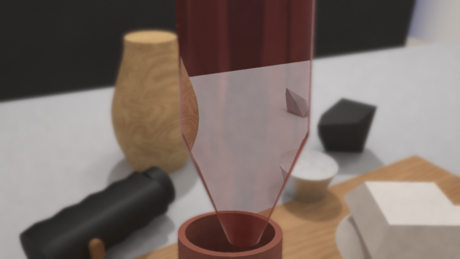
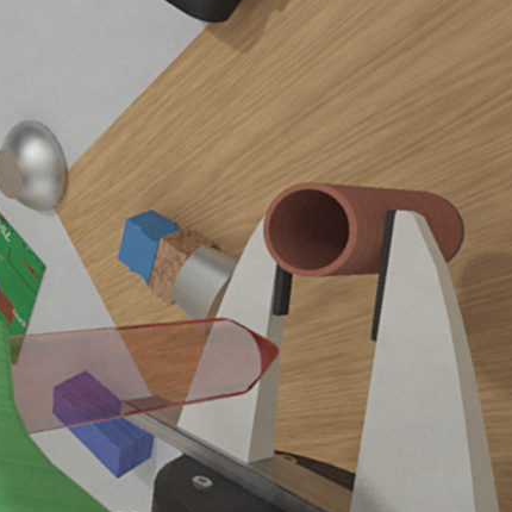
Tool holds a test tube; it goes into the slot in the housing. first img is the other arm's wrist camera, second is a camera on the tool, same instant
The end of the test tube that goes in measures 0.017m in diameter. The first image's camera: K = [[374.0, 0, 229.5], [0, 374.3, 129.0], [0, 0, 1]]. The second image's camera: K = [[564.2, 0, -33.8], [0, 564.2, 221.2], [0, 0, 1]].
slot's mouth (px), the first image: (230, 230)
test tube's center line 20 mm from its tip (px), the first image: (244, 96)

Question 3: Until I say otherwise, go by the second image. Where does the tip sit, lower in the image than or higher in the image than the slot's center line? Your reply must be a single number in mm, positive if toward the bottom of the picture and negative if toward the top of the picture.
+28

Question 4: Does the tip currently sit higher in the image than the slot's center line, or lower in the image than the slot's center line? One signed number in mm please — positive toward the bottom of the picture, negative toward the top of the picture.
+28
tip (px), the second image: (270, 350)
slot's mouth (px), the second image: (306, 229)
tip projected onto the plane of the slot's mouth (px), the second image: (301, 345)
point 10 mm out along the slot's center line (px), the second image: (280, 229)
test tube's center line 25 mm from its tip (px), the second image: (194, 360)
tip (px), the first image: (243, 239)
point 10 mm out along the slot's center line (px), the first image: (230, 186)

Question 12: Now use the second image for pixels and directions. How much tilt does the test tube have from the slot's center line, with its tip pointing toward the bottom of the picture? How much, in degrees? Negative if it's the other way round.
0

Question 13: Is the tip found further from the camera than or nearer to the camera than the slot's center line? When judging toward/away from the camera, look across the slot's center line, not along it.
further

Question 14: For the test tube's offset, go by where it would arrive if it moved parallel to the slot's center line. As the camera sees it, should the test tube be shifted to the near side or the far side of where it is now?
the near side
